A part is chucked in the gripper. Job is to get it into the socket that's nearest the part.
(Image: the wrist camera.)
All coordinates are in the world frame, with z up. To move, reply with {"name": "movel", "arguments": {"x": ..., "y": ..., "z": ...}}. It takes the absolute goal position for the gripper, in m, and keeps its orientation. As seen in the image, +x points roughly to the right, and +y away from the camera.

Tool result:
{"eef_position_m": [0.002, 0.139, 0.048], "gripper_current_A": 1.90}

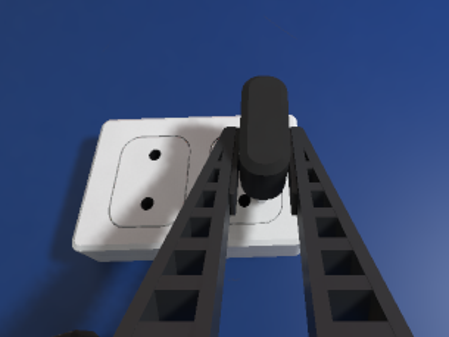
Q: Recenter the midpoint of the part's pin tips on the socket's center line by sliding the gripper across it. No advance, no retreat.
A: {"name": "movel", "arguments": {"x": -0.005, "y": 0.139, "z": 0.048}}
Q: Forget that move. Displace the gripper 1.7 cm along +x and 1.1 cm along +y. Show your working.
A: Now at [0.002, 0.139, 0.048]
Move by [0.017, 0.011, 0.000]
x: 0.002 + 0.017 = 0.019
y: 0.139 + 0.011 = 0.150
z: 0.048 + 0.000 = 0.048
Final answer: {"name": "movel", "arguments": {"x": 0.019, "y": 0.150, "z": 0.048}}
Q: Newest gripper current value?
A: 1.90 A
